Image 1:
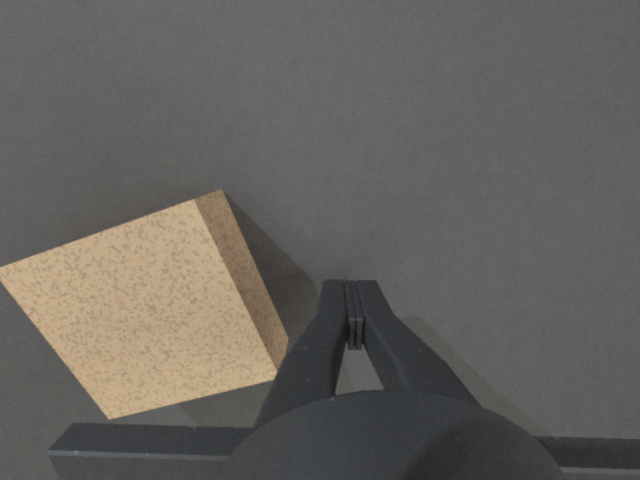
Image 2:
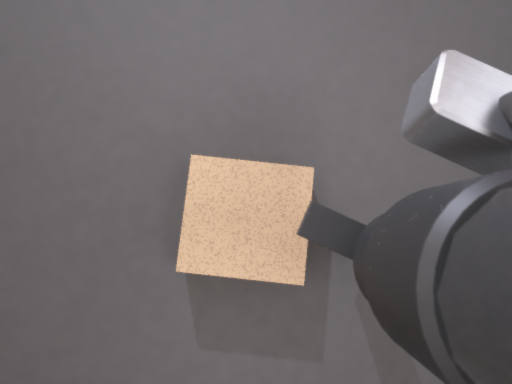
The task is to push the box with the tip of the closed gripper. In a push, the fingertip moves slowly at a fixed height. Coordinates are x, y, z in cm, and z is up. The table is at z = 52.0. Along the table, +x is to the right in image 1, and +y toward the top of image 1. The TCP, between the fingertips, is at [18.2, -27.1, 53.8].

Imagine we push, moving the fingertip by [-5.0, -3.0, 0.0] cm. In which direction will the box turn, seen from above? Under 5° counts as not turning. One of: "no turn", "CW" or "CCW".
CW

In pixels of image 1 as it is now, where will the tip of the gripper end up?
[247, 343]

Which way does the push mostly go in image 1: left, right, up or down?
left

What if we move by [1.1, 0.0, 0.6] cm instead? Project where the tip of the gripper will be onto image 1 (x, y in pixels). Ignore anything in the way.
[375, 300]

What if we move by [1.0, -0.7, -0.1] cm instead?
[368, 305]

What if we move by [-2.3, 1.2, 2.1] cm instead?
[294, 291]
